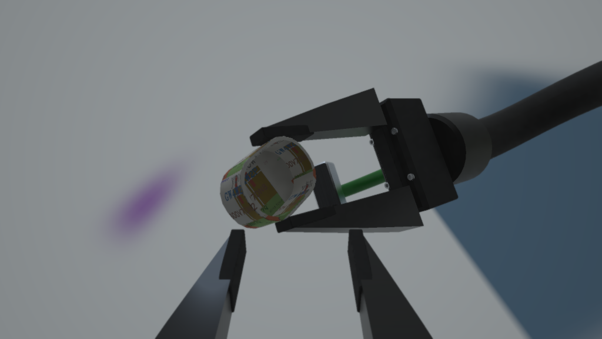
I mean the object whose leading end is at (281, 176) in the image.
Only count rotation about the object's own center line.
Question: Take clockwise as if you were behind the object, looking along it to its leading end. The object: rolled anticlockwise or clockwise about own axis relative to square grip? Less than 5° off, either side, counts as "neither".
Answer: clockwise
